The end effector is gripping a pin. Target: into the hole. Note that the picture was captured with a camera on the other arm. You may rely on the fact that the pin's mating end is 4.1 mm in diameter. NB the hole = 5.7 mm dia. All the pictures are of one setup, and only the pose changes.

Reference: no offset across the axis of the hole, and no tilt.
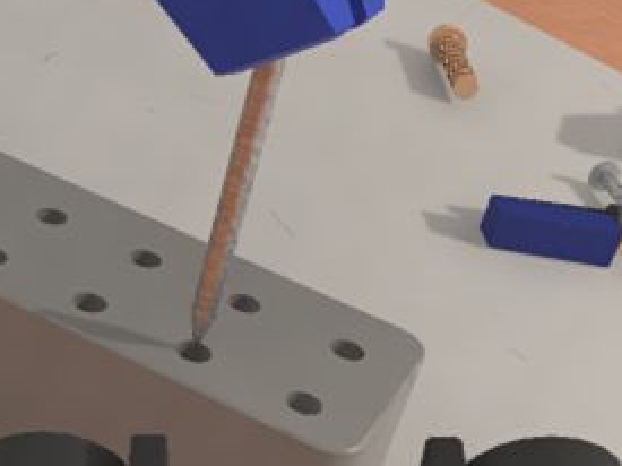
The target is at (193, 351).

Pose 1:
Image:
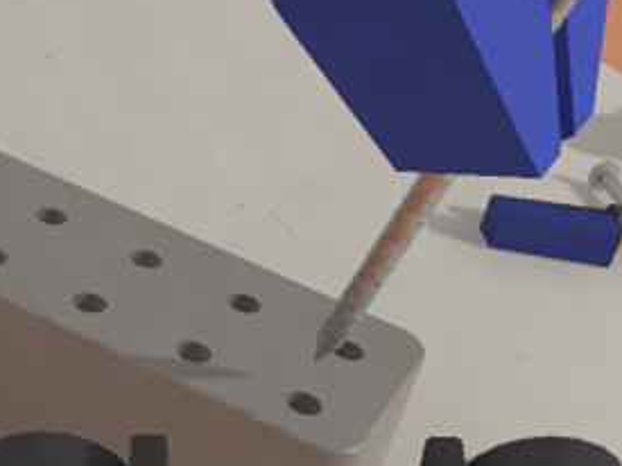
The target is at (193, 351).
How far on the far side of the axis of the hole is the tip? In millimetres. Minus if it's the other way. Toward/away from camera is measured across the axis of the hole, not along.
-0.7
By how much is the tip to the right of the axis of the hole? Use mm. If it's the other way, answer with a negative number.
+18.0
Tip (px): (315, 360)

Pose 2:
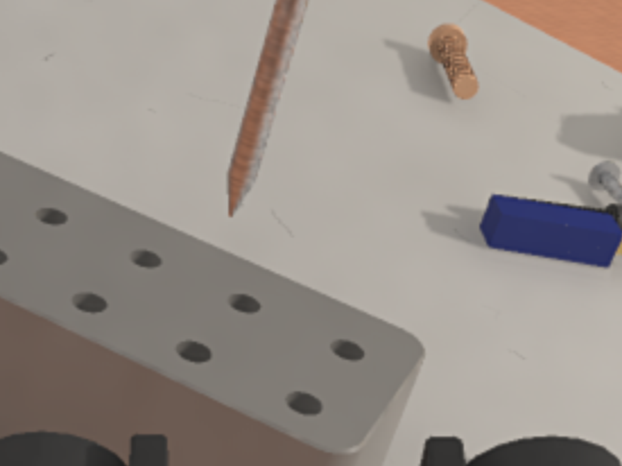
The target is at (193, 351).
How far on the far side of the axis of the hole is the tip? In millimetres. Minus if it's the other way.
-2.5
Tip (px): (230, 215)

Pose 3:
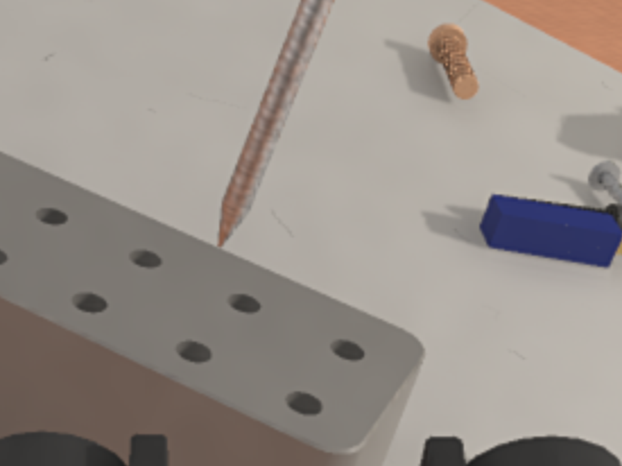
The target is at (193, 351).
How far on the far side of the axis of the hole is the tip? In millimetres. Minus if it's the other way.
-5.3
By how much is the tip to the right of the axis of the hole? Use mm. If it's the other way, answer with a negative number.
-0.3
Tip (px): (219, 246)

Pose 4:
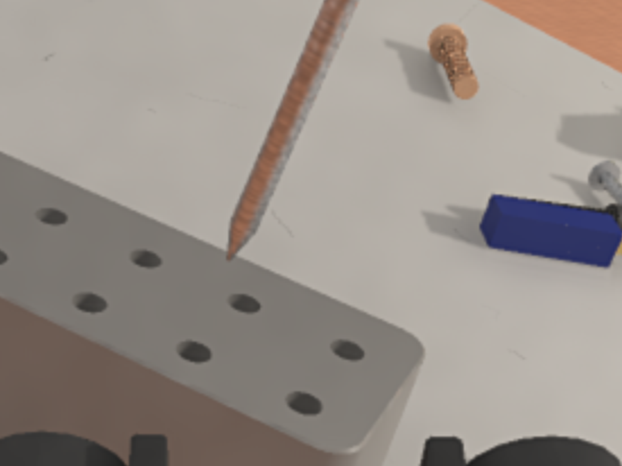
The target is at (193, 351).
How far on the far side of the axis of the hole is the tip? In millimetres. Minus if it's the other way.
-0.6
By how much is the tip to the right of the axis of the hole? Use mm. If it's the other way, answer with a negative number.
+1.5
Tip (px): (228, 260)
